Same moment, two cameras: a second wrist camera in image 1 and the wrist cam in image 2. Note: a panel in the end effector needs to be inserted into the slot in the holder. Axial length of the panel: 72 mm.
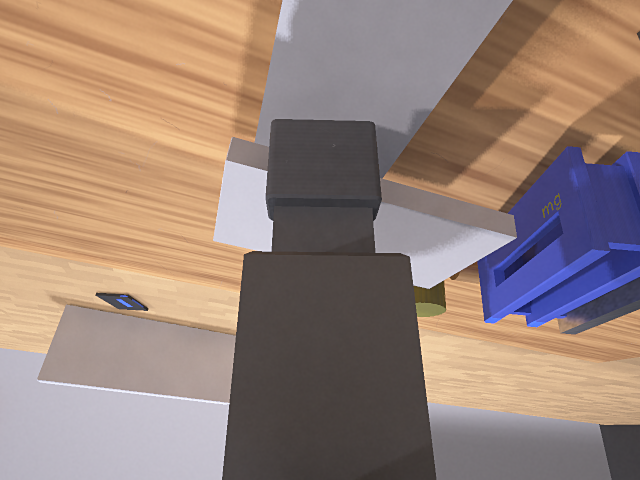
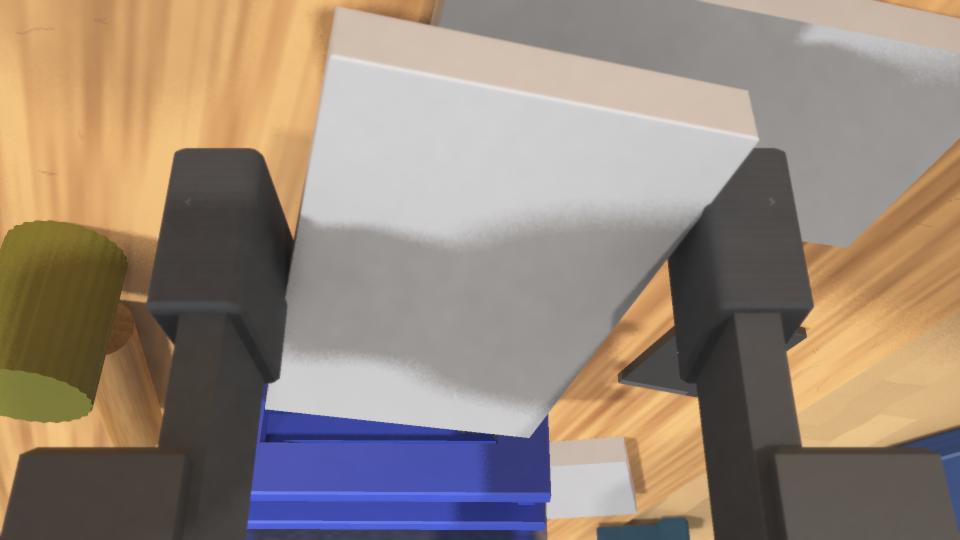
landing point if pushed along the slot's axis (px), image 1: (535, 263)
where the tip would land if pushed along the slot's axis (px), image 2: (410, 454)
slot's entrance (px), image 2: (379, 424)
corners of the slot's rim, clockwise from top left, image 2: (264, 405), (497, 406), (497, 443), (259, 442)
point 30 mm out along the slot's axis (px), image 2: (361, 343)
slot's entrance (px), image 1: (522, 254)

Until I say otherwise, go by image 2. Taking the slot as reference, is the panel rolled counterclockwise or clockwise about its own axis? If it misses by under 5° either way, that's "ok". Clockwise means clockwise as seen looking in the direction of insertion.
ok

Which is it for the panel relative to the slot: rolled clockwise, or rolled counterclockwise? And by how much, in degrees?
0°
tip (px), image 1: (466, 257)

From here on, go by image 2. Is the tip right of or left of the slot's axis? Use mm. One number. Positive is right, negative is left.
4.1

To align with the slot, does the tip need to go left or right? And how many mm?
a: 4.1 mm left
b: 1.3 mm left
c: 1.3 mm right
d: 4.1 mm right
a
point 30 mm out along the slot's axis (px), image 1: (426, 246)
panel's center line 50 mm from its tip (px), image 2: (490, 212)

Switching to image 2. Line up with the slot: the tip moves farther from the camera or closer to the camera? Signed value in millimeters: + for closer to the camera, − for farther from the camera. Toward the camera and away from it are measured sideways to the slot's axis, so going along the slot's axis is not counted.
-6.5

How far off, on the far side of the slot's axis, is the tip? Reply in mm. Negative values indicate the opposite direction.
-6.5
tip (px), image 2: (401, 405)

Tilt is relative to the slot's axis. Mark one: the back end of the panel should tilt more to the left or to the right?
left

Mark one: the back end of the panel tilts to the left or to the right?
right

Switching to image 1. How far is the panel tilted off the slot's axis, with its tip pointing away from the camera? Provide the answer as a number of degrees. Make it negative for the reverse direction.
13

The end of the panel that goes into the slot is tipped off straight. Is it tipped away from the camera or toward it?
away
